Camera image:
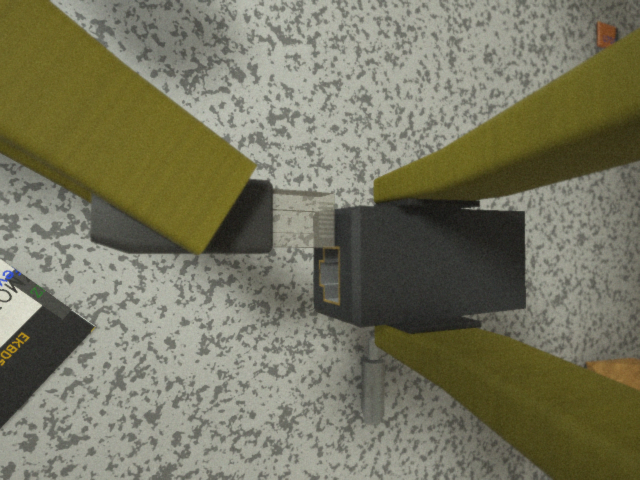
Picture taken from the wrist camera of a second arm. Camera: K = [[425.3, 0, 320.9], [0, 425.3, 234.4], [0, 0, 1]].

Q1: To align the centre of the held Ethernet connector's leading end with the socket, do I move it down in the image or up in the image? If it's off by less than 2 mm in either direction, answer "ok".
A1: Down
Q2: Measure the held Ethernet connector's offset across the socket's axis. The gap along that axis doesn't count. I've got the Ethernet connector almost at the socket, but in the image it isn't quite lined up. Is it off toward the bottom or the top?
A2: top
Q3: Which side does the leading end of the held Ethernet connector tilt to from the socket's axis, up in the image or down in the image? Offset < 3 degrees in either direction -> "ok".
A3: ok
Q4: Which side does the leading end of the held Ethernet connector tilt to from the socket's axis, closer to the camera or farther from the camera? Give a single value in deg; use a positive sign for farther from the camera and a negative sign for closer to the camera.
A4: 1
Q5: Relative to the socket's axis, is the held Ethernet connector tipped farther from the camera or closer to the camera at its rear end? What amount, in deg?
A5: Closer, 1 degree
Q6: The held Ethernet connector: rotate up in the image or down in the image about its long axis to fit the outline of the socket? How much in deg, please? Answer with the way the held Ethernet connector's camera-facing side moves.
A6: Down, 2 degrees
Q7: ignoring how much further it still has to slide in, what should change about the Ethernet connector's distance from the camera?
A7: make it farther
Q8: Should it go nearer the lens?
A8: No
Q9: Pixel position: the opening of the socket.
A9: (331,274)
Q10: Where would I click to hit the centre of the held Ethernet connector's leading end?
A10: (328,221)
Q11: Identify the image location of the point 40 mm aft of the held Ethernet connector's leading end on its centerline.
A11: (130,213)
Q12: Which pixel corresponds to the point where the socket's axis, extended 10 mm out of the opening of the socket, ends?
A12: (290,276)
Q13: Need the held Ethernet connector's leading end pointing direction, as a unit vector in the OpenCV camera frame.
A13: [0.89, 0.02, 0.46]
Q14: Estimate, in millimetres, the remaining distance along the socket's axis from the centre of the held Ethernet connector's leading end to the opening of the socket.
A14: 2 mm
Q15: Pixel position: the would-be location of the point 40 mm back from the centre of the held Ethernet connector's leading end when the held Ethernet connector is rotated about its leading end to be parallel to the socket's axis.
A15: (129,218)
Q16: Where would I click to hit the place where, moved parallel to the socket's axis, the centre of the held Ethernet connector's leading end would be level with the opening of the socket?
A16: (334,221)
